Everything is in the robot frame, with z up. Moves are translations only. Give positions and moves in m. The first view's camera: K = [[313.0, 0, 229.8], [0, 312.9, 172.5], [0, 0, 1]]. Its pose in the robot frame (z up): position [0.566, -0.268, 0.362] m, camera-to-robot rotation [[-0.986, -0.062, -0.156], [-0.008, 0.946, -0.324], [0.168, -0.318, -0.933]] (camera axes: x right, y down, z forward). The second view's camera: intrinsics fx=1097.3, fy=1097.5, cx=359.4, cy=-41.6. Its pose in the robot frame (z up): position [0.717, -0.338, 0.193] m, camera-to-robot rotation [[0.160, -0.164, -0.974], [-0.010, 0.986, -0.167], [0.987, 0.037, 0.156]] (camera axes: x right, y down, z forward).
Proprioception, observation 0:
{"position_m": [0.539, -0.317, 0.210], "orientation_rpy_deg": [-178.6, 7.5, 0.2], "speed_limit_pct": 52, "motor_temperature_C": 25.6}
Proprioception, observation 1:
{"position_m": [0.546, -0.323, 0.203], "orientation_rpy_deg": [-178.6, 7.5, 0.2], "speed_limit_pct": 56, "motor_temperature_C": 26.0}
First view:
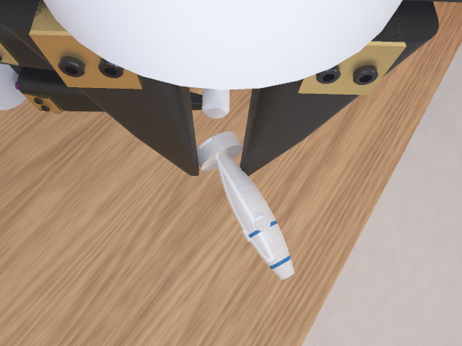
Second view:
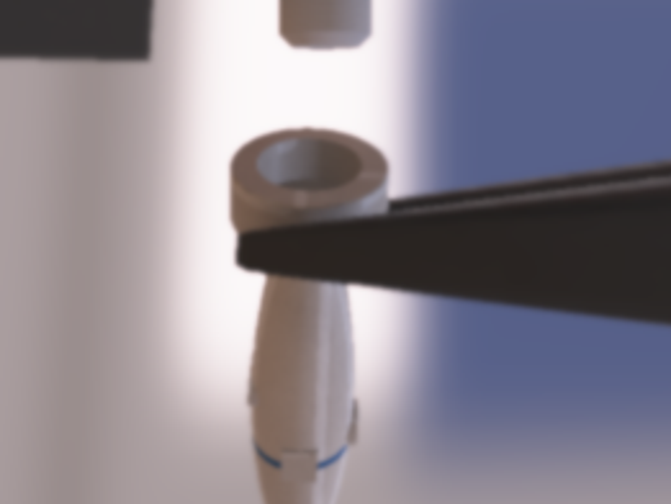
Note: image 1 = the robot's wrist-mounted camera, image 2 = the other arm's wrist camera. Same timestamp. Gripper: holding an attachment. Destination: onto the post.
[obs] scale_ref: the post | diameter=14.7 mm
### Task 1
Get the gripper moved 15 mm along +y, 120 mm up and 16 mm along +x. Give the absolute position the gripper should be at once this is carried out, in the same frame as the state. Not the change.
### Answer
[0.562, -0.308, 0.323]
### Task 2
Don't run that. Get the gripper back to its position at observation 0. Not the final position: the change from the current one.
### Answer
[-0.007, 0.006, 0.007]
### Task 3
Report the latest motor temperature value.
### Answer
26.0 C
